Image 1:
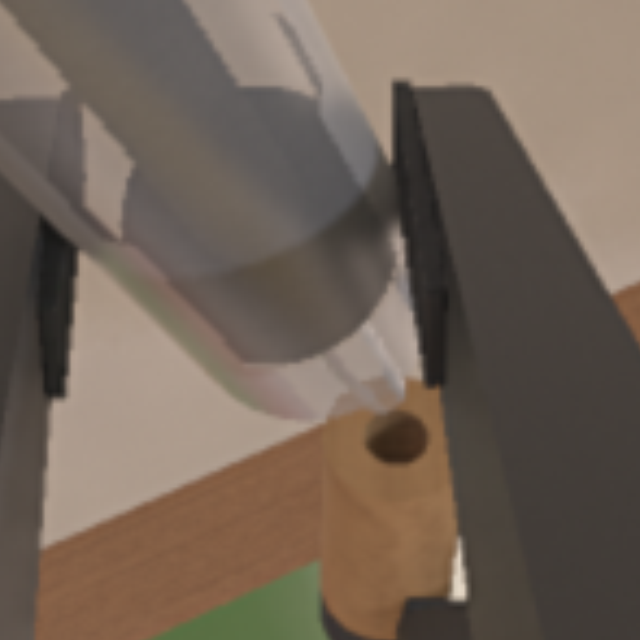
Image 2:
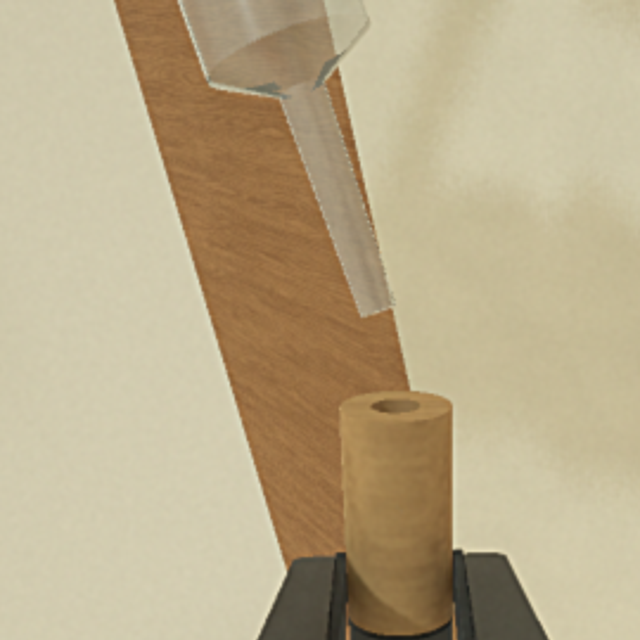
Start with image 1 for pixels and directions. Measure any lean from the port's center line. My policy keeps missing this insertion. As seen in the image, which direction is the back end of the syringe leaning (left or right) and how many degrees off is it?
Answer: Left, 11 degrees
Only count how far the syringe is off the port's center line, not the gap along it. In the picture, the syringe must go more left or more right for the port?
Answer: More right
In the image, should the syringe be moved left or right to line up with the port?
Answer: Right
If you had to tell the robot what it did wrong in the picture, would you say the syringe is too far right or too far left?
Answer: I'd say it's too far left.
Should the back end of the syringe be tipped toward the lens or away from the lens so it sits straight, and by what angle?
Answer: Away from the lens, 20°
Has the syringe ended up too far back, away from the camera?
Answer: No
